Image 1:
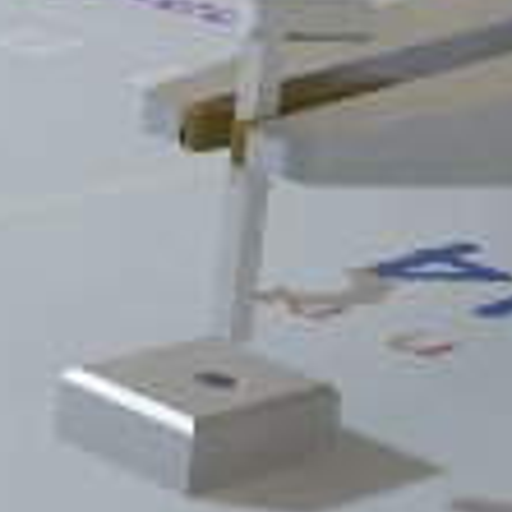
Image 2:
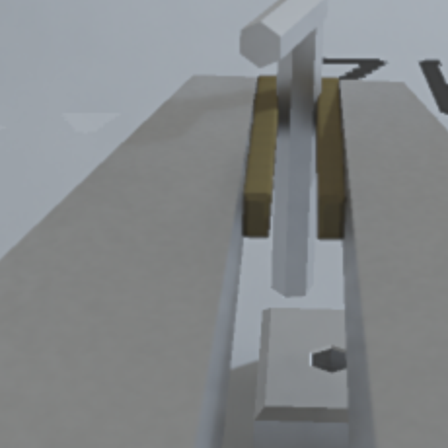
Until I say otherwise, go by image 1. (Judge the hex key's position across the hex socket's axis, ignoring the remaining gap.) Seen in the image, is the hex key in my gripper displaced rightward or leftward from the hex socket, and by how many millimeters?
Rightward, 0.8 mm

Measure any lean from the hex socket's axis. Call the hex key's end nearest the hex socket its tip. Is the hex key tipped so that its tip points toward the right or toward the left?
Its tip points toward the left.

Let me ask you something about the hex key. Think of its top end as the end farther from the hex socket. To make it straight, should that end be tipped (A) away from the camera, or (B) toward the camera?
B

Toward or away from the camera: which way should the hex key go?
Away from the camera
